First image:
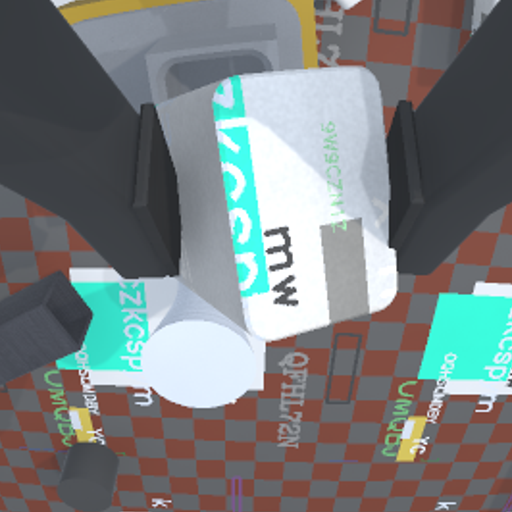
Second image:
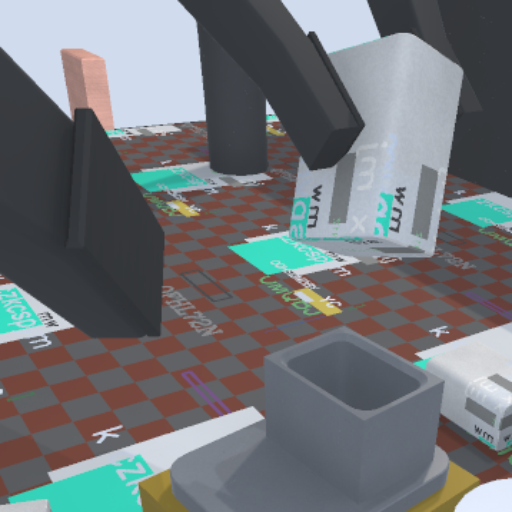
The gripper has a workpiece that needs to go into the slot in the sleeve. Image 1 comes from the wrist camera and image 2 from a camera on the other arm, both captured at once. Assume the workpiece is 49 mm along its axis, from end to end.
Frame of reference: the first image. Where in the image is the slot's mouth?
[220, 127]
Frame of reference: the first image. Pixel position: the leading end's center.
[207, 184]
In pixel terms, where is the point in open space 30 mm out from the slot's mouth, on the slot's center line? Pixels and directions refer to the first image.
[211, 168]
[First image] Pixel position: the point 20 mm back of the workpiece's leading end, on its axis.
[240, 189]
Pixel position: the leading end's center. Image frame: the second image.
[359, 247]
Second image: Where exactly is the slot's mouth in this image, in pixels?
[353, 368]
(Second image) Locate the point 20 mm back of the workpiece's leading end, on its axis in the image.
[370, 174]
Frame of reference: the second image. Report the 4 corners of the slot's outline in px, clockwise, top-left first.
[280, 357], [343, 333], [427, 379], [364, 410]
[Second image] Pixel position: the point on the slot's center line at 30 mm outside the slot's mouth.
[358, 277]
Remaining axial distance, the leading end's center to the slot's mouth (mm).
39.0 mm
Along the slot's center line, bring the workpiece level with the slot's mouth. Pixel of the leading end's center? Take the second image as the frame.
[352, 368]
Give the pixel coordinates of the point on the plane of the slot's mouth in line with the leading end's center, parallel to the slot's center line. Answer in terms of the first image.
[219, 127]
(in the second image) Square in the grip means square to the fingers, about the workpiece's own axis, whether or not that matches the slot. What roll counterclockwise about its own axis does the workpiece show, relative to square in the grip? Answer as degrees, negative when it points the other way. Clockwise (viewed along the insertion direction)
7
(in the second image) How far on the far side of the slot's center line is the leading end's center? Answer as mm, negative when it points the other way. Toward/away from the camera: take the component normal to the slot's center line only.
-0.3
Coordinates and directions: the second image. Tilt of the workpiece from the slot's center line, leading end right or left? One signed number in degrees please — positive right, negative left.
-6
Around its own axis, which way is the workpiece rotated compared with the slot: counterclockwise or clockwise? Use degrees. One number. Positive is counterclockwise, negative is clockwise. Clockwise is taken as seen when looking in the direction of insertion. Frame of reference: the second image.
-1
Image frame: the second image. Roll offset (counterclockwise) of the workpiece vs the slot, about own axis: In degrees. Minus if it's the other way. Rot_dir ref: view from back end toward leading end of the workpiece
-1
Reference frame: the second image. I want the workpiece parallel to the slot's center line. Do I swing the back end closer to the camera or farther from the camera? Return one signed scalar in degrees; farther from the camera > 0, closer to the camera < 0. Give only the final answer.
-30
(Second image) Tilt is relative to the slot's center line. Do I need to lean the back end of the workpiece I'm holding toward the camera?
Yes.
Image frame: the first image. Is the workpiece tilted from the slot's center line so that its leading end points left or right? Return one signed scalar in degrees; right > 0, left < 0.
-18
